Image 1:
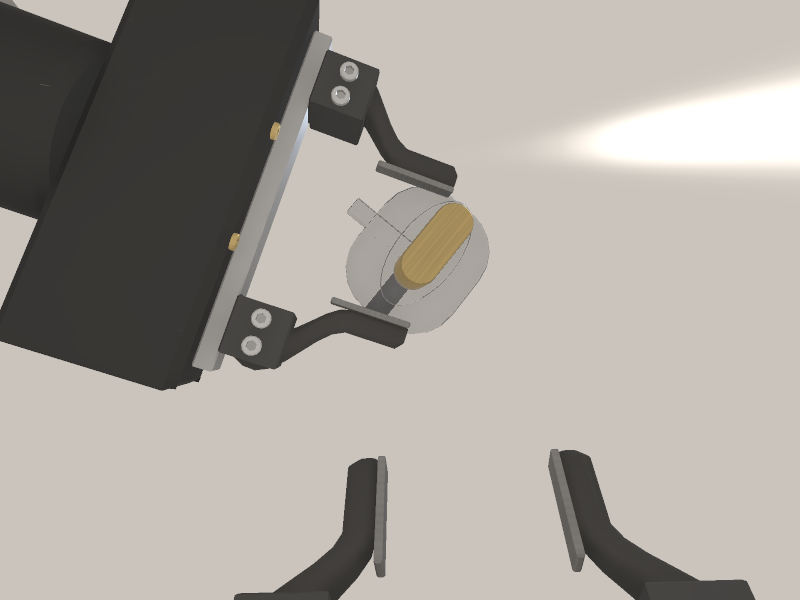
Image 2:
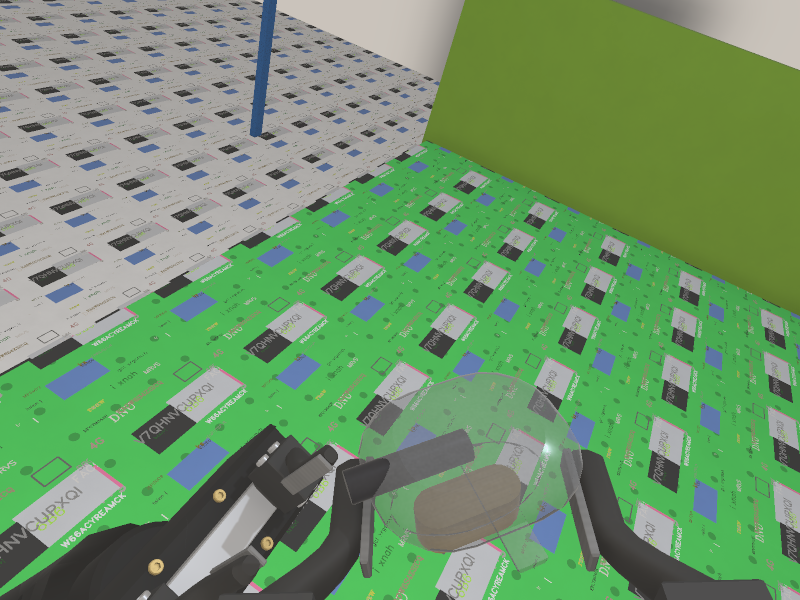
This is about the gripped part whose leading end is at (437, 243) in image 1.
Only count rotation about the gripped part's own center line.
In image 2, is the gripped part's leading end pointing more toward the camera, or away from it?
Away
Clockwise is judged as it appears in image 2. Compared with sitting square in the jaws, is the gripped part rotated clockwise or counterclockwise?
Counterclockwise
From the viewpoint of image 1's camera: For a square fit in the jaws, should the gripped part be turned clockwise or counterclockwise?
Counterclockwise
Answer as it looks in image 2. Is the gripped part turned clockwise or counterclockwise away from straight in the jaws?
Counterclockwise
